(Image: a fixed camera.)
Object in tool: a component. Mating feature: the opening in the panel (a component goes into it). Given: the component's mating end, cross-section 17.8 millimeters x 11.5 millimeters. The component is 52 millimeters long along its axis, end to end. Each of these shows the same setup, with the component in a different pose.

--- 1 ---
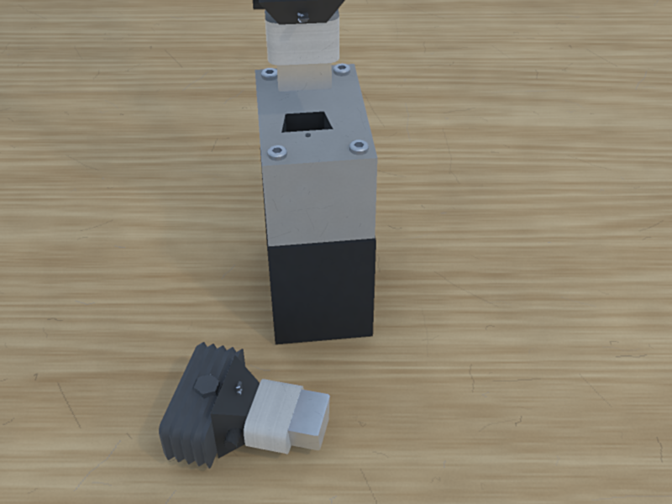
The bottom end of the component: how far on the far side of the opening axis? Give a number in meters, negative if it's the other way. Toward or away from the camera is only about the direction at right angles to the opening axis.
0.0000
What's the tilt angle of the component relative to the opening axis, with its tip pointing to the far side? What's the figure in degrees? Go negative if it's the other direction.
0
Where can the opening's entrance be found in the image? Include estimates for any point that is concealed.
(306, 121)
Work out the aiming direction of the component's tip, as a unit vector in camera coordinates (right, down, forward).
[0.01, 0.74, 0.67]

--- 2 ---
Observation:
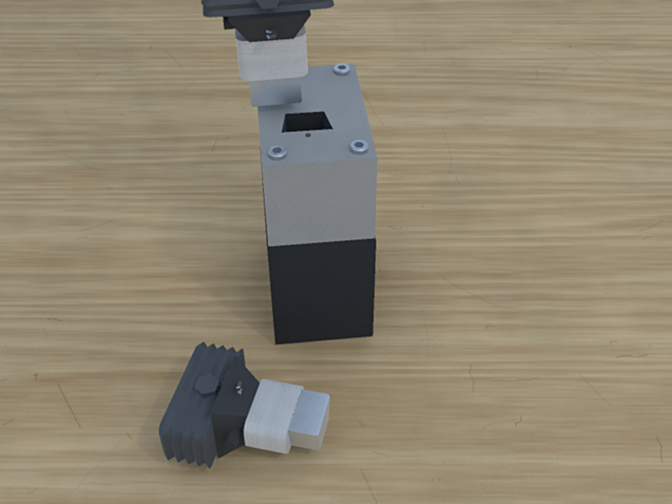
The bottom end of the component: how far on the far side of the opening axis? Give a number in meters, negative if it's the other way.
0.0103
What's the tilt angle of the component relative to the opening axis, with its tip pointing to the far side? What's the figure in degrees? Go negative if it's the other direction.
-3
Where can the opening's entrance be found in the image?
(306, 121)
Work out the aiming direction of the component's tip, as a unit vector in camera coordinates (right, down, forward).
[0.03, 0.77, 0.64]

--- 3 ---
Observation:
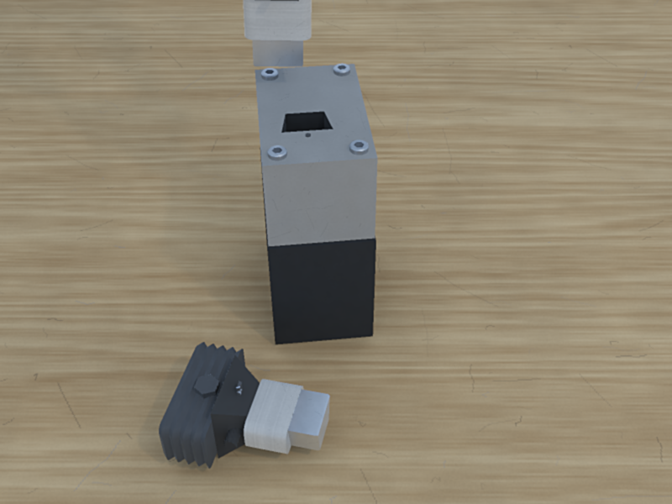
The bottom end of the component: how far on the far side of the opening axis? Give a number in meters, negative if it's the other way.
0.0247
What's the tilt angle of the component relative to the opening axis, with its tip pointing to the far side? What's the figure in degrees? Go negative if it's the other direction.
-4
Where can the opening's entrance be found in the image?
(306, 121)
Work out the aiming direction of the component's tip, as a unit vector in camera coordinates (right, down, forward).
[-0.02, 0.79, 0.62]

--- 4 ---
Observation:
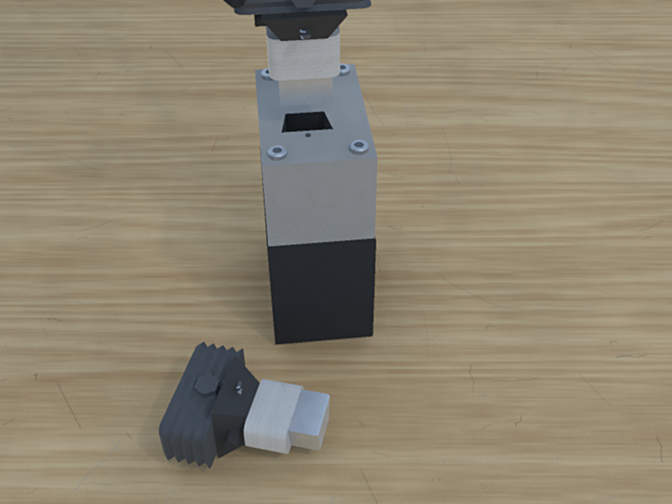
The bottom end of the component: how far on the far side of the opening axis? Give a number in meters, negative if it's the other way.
-0.0001
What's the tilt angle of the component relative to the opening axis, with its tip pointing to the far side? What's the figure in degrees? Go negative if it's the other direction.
0
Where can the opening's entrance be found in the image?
(306, 121)
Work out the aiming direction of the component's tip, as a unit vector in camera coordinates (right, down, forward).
[0.01, 0.74, 0.67]

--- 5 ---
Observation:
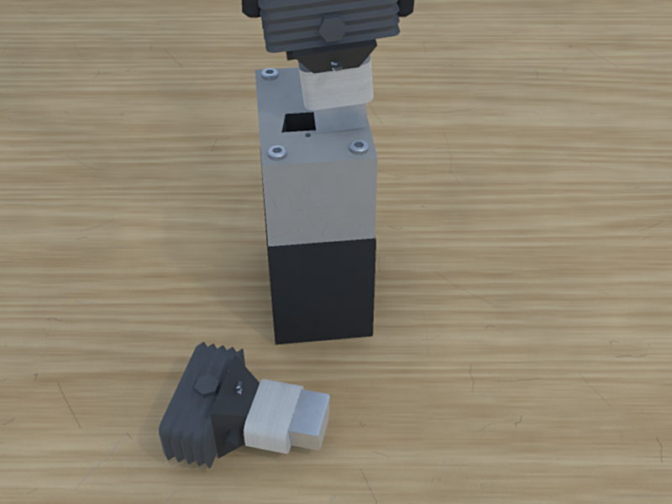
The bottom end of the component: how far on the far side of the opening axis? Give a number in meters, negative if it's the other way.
-0.0019
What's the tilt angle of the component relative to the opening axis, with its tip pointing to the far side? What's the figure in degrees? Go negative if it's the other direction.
2
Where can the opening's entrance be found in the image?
(306, 121)
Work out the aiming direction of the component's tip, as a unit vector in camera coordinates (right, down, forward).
[0.09, 0.72, 0.69]

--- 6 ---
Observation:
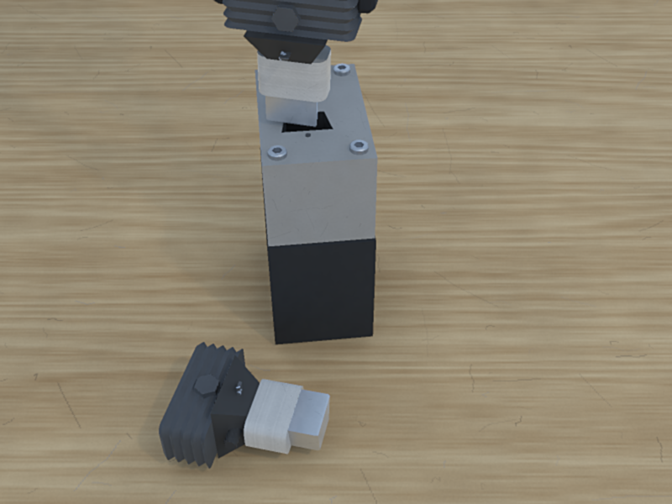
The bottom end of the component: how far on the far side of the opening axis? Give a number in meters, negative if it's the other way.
0.0012
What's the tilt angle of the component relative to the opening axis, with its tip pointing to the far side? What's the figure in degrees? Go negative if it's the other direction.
1
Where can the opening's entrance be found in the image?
(306, 121)
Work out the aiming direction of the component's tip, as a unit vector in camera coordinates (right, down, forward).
[-0.02, 0.74, 0.68]

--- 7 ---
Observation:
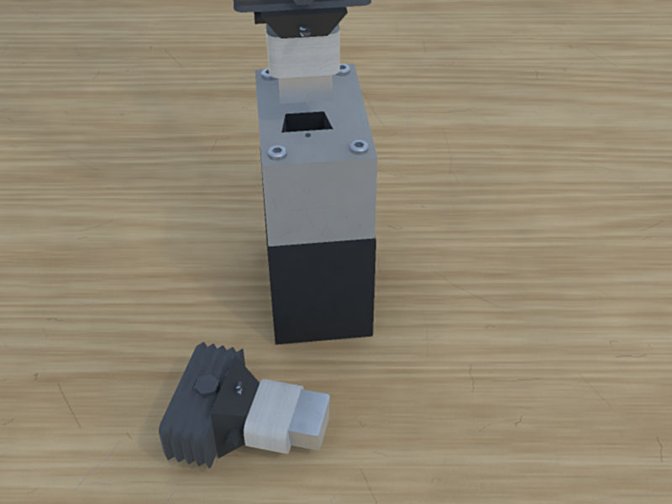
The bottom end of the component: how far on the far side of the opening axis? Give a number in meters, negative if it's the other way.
0.0000
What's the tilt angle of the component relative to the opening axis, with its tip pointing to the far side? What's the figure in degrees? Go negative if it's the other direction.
0
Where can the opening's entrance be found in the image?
(306, 121)
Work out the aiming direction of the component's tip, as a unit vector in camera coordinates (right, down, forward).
[0.01, 0.74, 0.67]

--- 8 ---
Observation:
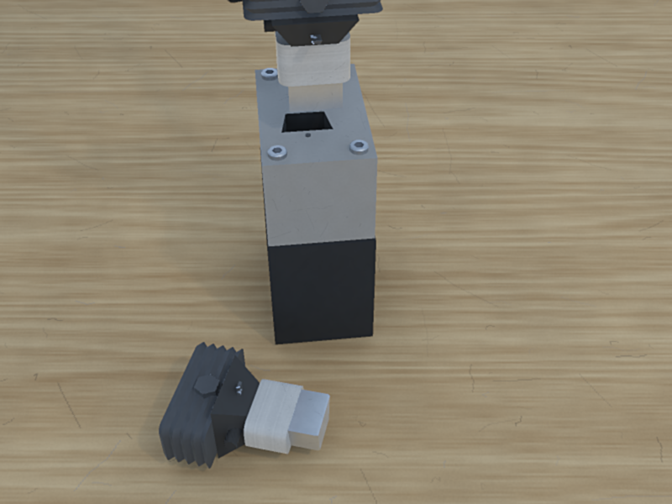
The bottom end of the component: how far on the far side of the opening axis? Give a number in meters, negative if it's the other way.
-0.0046
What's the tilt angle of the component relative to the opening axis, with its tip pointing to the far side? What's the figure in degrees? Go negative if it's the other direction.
0
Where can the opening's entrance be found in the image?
(306, 121)
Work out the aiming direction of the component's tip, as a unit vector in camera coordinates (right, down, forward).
[0.01, 0.74, 0.67]
